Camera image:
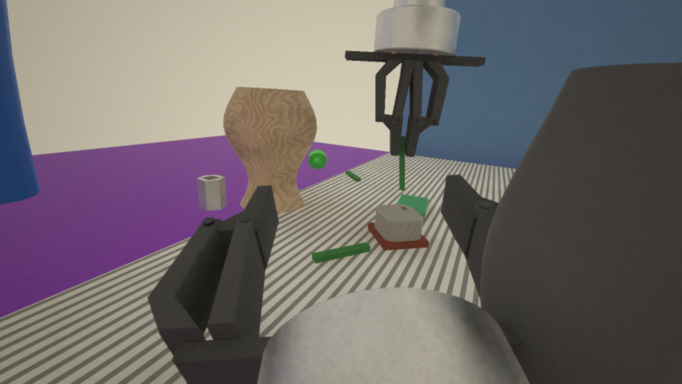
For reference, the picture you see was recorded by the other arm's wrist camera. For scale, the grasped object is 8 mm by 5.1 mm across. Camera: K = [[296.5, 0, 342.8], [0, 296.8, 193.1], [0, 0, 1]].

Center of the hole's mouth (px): [404, 208]
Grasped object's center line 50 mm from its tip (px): [402, 136]
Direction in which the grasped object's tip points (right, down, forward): [0.02, 0.99, 0.13]
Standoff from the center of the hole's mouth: 1.7 cm
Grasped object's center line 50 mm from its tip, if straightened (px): [408, 137]
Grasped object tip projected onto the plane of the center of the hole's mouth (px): [400, 206]
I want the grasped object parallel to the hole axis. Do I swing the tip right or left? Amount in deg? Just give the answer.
Left, 7°
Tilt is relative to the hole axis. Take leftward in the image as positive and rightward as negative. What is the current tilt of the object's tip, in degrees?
-7°
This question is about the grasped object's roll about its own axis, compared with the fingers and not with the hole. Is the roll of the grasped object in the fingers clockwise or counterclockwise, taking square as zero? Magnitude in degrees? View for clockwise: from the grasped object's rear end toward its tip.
Hard to tell from this view: probably between 56° clockwise and 1° clockwise. A closer look or another angle would help.
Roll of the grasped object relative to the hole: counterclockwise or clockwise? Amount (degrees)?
Unclear from this view: probably between 67° clockwise and 12° clockwise. I'd look again from closer, or from another side.
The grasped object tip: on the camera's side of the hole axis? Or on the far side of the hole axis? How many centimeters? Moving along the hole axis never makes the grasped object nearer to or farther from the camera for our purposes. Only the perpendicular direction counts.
Hard to tell from this view: somewhere between 0.0 cm and 1.2 cm to the far side. I'd look again from closer, or from another side.
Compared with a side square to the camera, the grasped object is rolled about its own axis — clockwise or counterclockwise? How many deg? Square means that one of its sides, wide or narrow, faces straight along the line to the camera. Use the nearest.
Hard to tell from this view: somewhere between 48° clockwise and 7° counterclockwise. A closer look or another angle would help.
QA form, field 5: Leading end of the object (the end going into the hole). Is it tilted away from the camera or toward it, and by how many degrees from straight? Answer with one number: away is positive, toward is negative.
-9°
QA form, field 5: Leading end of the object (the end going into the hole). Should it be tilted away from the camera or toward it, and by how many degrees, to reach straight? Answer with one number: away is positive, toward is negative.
9°
